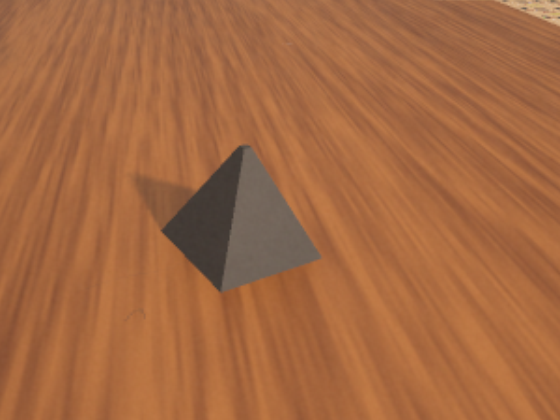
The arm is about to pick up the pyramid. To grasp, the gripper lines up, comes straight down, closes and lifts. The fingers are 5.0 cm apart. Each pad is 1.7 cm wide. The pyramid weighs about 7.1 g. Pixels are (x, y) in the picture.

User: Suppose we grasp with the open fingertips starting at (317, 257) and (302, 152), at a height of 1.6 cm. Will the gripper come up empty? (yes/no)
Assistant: yes
